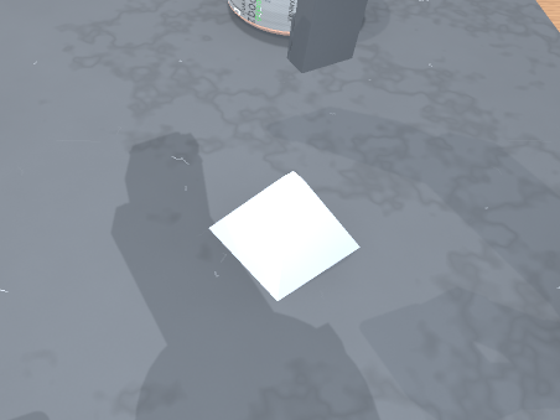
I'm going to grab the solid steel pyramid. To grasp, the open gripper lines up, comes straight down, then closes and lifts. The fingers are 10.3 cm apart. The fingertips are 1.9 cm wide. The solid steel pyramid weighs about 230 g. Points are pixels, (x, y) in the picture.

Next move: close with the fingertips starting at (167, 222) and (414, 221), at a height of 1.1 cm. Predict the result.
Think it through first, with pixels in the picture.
Way in: clear.
The fingers overlap it by 2.5 cm from their tips.
They meet a corner or a slope.
That's too steep for friction to hold.
Answer: It slips out of the fingers as they lift.
